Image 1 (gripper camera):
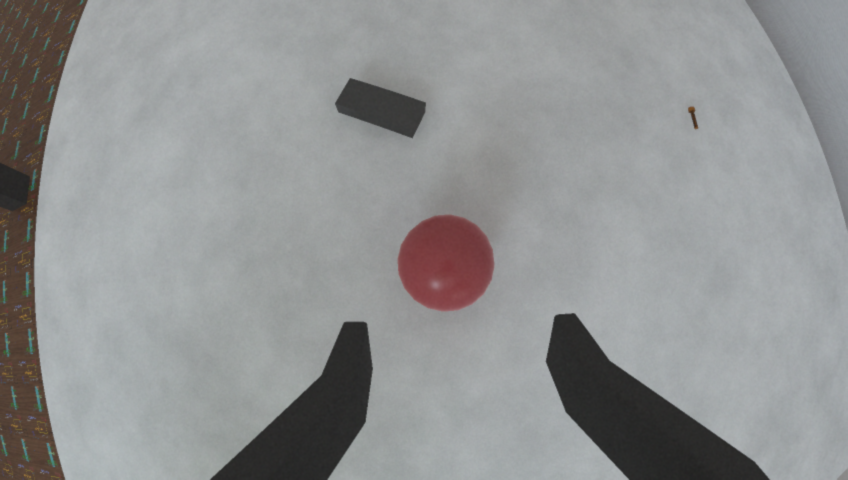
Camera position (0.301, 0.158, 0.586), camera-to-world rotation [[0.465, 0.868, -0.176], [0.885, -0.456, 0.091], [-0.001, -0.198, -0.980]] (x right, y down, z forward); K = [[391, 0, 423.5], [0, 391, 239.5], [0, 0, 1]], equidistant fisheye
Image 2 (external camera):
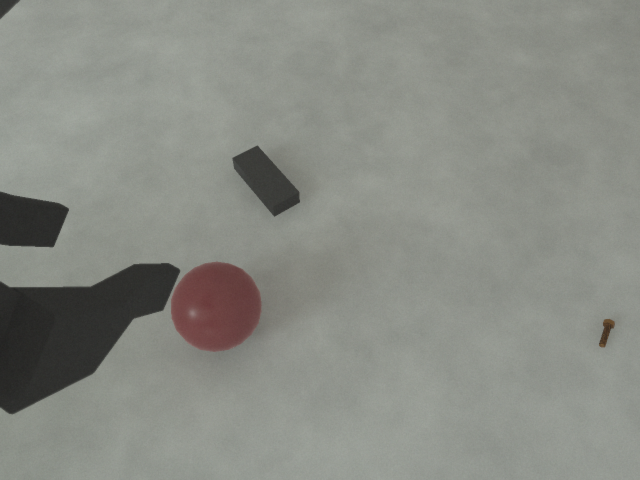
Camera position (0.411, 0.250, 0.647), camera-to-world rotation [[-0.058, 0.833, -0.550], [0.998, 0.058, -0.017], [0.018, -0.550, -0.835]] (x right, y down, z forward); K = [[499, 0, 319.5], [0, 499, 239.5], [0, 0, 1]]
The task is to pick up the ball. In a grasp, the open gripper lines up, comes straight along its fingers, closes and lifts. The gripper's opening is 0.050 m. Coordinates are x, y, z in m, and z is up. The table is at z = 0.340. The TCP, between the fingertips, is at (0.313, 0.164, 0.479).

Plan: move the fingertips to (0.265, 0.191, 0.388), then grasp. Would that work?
No
